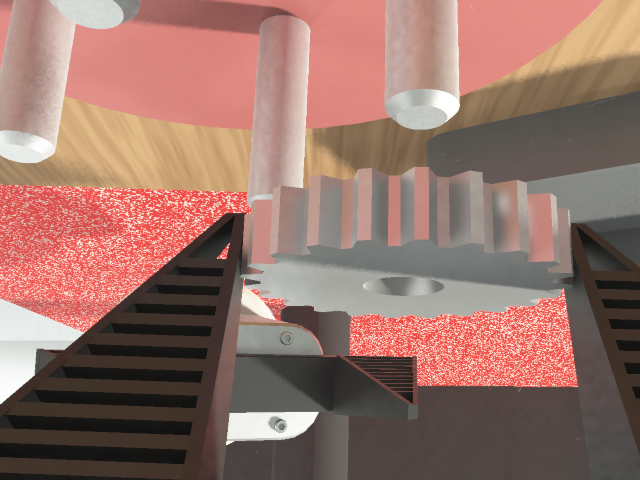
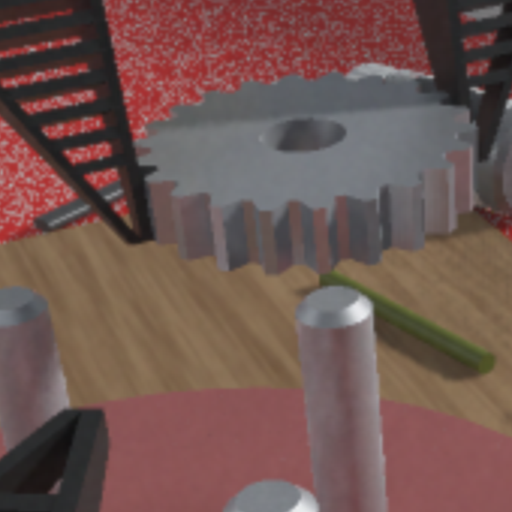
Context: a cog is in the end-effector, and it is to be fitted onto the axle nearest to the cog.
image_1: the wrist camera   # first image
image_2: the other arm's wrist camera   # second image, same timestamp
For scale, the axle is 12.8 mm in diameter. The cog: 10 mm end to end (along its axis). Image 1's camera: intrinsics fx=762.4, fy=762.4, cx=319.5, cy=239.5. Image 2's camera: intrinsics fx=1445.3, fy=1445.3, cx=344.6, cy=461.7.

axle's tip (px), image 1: (421, 118)
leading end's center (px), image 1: (403, 227)
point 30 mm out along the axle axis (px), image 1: (422, 287)
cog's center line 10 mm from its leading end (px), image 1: (403, 286)
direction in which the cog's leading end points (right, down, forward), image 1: [0.04, -0.96, 0.29]
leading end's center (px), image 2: (308, 195)
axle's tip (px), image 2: (332, 298)
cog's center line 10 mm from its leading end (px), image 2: (303, 135)
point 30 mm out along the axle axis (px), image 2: (316, 125)
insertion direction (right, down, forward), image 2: [0.08, 0.83, 0.56]
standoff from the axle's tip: 19.5 mm
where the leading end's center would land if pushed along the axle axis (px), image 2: (319, 306)
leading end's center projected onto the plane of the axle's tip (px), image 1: (404, 121)
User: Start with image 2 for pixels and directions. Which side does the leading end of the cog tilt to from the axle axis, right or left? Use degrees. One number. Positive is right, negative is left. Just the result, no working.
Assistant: -1
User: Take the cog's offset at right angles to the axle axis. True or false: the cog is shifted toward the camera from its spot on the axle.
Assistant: True
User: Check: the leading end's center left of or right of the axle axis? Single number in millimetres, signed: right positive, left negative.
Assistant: -2.3
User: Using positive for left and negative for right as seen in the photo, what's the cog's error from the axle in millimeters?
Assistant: +2.3 mm
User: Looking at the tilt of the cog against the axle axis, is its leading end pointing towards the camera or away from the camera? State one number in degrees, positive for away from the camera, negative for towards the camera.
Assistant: 1
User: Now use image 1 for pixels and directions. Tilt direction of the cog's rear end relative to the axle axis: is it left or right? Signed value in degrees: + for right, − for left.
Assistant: 0
